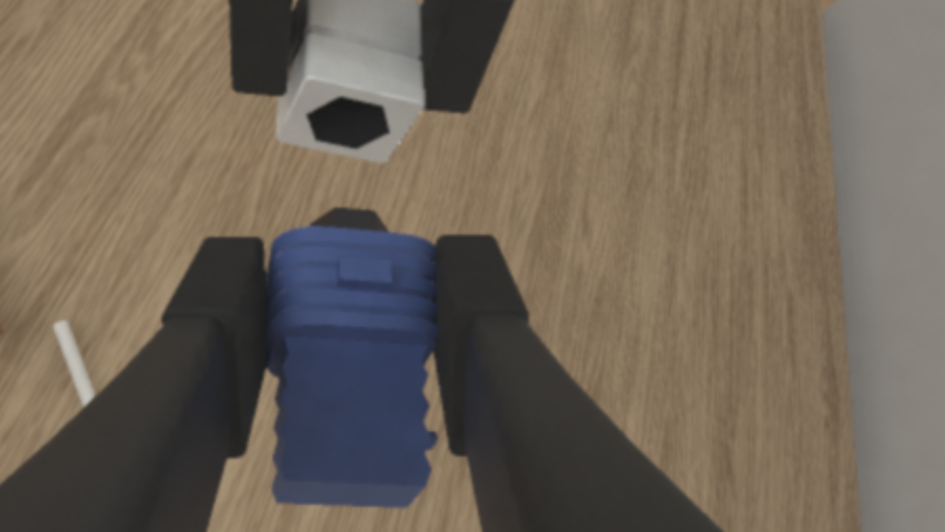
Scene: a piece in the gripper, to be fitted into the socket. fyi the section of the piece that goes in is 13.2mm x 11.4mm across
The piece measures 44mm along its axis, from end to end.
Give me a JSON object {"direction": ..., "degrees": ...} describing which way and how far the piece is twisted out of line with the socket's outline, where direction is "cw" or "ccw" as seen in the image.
{"direction": "ccw", "degrees": 11}
